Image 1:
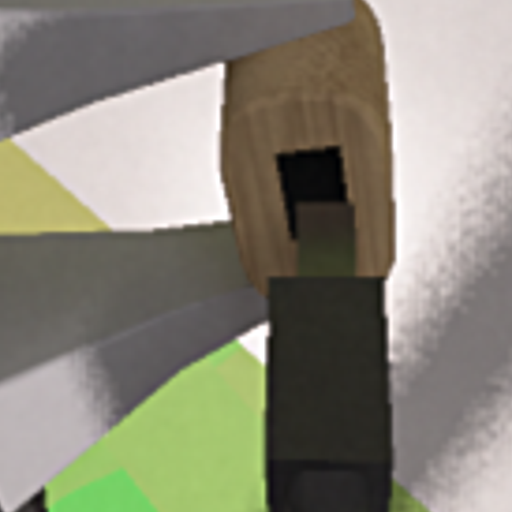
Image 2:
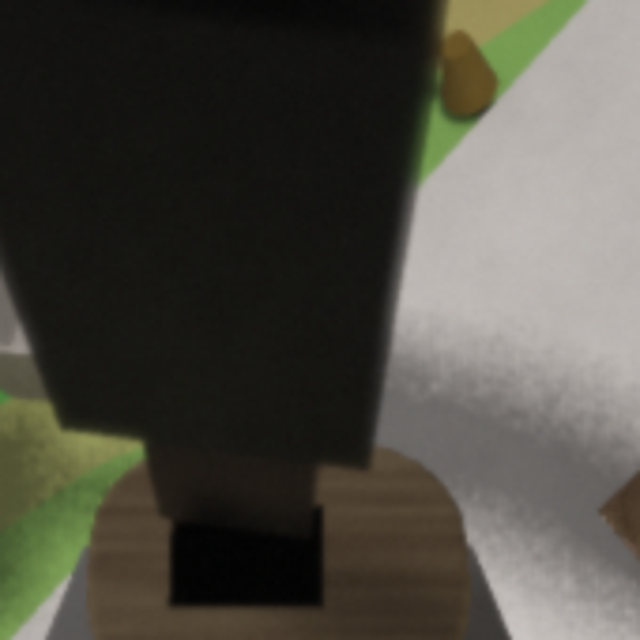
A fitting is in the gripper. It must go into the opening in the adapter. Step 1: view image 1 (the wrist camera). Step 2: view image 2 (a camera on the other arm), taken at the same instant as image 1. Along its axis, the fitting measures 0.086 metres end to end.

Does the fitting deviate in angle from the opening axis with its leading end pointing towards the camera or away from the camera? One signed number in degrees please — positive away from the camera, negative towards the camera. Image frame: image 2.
-0.4
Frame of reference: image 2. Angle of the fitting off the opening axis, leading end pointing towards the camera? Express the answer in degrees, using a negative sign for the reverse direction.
0.4
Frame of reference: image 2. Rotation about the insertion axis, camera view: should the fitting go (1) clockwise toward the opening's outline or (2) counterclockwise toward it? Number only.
2
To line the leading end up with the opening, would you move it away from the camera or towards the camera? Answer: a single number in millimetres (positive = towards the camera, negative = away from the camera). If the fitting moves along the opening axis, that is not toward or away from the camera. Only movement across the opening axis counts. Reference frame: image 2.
1.4
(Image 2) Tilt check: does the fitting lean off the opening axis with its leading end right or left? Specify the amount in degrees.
0.0 deg
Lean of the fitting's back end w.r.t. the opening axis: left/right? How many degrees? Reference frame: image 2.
0.0 deg
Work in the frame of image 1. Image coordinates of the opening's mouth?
[314, 194]
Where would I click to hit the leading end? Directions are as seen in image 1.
[326, 241]
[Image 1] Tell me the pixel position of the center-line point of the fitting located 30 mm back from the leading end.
[327, 423]
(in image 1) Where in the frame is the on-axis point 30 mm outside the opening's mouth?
[313, 365]
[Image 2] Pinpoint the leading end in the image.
[243, 484]
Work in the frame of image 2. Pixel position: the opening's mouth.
[246, 555]
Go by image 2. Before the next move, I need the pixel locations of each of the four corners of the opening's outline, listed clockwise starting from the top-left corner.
[171, 504], [323, 504], [324, 607], [168, 607]
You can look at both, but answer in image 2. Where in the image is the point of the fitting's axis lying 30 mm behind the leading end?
[221, 166]
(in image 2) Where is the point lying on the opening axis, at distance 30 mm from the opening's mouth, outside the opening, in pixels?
[230, 326]
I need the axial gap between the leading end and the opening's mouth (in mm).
9.1 mm
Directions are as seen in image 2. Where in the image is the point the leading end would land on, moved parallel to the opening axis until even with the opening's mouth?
[246, 537]
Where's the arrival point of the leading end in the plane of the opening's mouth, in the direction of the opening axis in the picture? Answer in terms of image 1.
[326, 193]
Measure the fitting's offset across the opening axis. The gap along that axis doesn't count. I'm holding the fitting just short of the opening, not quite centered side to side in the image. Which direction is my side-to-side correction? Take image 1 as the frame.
Leftward.
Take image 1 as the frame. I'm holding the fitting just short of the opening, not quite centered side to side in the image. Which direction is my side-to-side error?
Rightward.
